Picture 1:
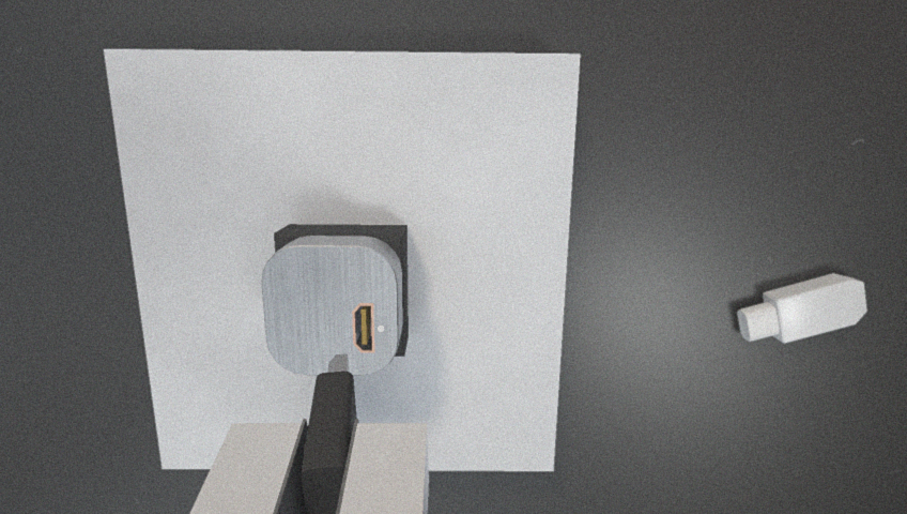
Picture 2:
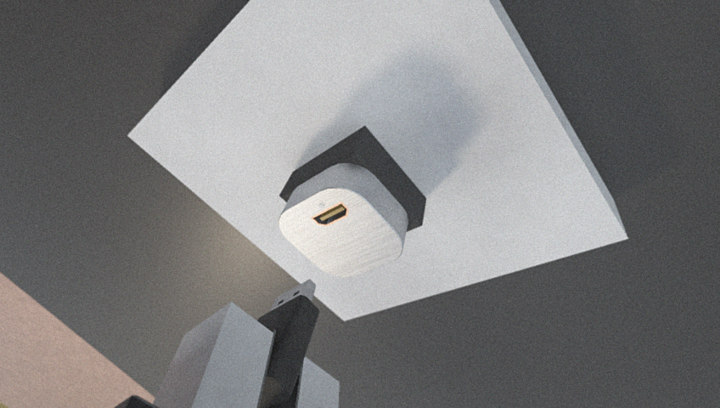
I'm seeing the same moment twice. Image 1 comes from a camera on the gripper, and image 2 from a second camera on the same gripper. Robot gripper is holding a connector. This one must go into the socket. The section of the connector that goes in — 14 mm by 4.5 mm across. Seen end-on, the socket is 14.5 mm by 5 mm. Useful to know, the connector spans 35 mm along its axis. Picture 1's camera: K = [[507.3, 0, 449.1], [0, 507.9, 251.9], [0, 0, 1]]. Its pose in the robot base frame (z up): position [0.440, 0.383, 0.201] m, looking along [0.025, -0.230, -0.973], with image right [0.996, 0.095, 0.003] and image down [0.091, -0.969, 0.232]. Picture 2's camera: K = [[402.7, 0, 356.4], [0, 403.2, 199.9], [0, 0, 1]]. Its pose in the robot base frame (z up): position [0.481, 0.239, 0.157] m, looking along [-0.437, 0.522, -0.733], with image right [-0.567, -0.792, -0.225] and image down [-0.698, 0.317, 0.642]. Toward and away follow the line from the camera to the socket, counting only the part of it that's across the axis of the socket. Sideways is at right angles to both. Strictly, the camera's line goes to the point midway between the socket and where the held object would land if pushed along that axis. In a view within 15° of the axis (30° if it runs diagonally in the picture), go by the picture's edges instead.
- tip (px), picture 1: (340, 378)
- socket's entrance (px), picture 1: (363, 328)
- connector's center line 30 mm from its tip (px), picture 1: (330, 482)
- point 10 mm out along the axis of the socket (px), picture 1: (357, 341)
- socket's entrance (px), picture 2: (331, 215)
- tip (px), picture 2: (297, 293)
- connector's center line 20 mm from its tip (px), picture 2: (275, 345)
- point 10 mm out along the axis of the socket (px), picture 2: (323, 235)
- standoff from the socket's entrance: 33.7 mm
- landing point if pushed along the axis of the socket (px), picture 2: (329, 216)
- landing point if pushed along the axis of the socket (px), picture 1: (363, 325)
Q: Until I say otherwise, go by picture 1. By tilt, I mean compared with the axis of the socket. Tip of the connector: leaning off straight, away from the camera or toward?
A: Toward
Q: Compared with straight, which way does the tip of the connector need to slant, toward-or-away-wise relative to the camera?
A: Away from the camera
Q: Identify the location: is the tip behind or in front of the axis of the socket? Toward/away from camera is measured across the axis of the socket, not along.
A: in front
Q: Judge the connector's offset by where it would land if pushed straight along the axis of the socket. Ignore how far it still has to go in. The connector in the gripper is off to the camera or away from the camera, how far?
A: To the camera, 0.9 mm.
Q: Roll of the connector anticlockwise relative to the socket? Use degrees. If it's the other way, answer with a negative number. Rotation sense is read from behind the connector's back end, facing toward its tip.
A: +1
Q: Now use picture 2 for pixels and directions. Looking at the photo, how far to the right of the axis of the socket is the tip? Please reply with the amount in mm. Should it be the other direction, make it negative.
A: -0.5
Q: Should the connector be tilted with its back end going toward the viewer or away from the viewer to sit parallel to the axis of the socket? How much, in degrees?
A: away, 14 deg
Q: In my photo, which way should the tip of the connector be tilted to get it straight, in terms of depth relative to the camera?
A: Toward the camera
